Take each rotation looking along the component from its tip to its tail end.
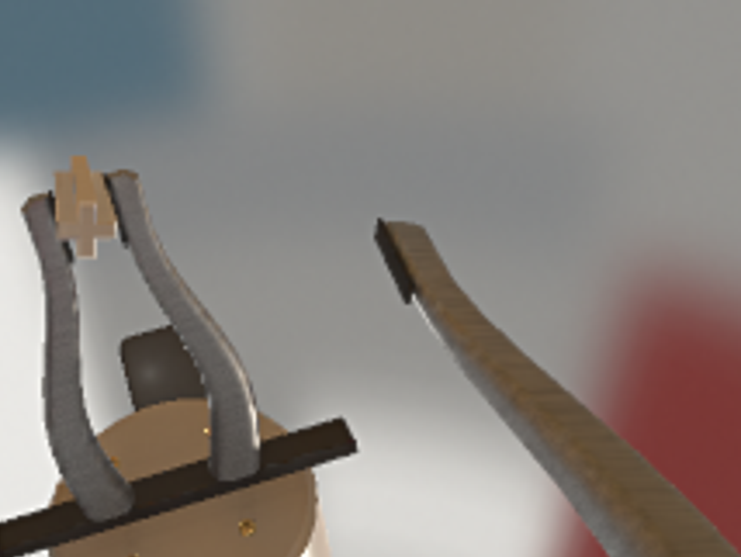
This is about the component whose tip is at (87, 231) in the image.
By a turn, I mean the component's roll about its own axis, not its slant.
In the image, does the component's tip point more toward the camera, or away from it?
Toward
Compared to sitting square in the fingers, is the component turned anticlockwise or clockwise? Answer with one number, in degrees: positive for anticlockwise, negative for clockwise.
-18
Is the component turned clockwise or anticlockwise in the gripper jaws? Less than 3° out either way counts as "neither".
Clockwise
